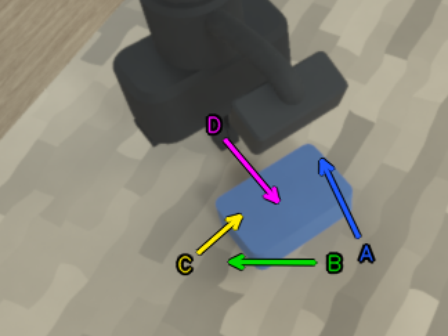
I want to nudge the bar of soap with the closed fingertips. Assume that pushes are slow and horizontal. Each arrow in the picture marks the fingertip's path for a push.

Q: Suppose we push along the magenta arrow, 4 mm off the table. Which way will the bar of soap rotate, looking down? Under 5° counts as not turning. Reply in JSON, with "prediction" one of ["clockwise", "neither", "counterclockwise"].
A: {"prediction": "neither"}
